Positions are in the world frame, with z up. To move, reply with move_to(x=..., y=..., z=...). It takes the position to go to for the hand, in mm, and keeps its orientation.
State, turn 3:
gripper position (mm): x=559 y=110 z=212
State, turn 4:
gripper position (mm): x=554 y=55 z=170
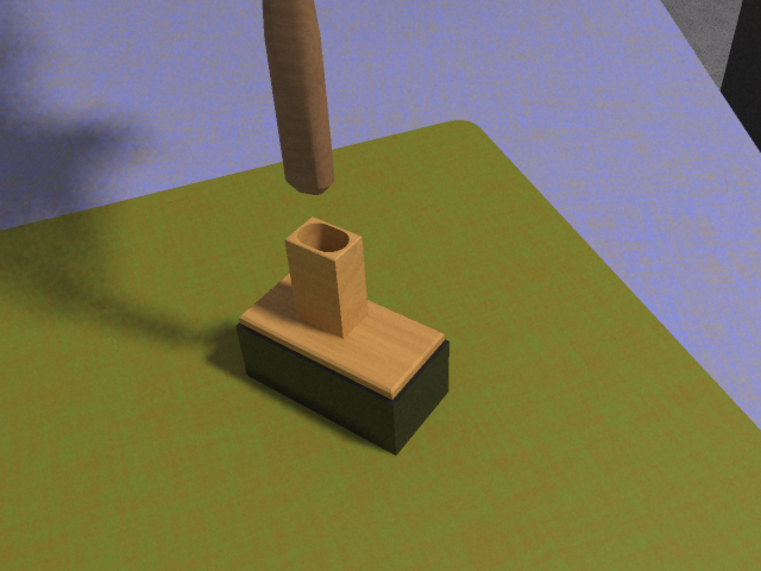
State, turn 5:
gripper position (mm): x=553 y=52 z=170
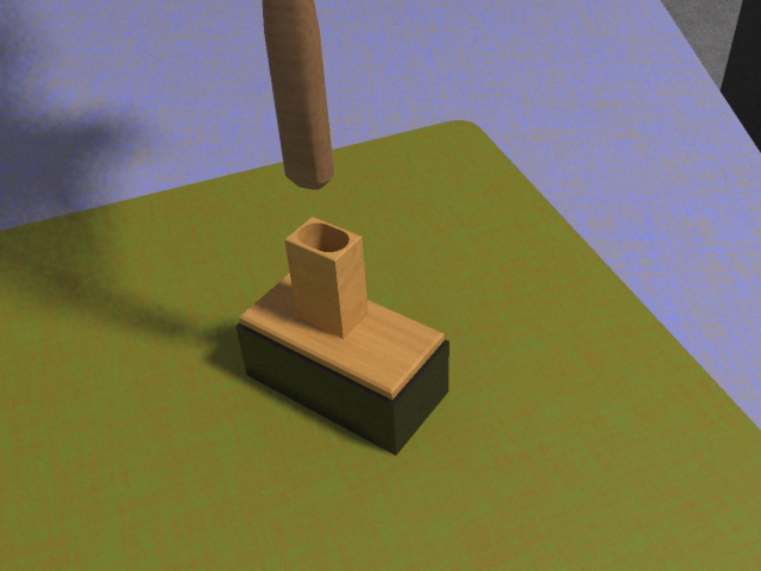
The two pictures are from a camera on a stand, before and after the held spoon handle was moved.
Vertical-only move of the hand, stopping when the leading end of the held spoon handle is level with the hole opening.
move_to(x=553, y=52, z=146)
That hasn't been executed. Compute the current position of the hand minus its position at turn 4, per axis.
x=-1 y=-3 z=0
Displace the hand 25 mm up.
move_to(x=553, y=52, z=195)
